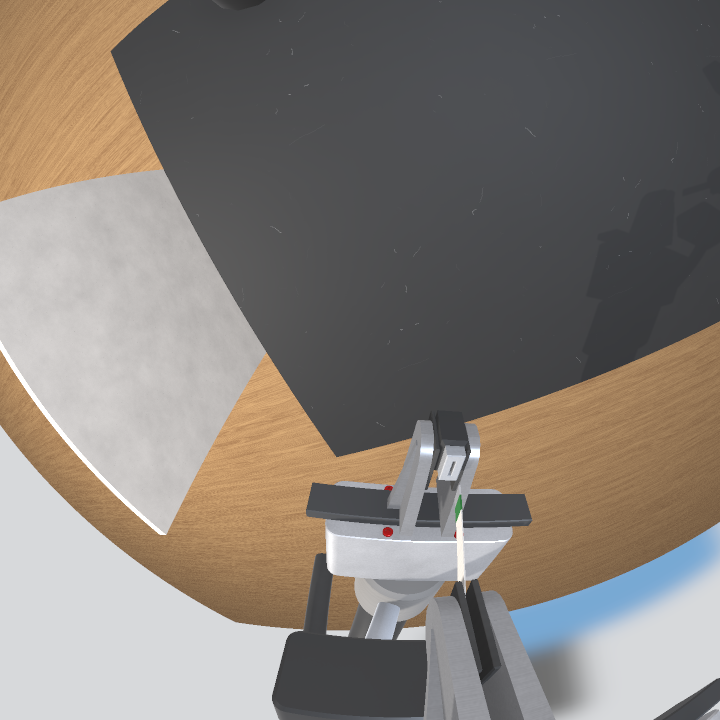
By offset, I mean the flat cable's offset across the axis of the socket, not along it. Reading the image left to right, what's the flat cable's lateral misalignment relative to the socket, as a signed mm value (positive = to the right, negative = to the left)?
+1 mm

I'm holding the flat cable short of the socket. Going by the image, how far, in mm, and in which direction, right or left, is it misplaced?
1 mm, right

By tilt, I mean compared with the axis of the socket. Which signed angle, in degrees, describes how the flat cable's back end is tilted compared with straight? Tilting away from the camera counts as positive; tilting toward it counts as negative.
-4°

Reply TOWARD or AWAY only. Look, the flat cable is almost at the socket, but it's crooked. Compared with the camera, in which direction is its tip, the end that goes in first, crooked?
AWAY

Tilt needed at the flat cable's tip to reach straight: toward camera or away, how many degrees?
Toward, 4°

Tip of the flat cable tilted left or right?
Right

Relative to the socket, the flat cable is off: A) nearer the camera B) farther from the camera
A

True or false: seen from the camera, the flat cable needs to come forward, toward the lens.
False
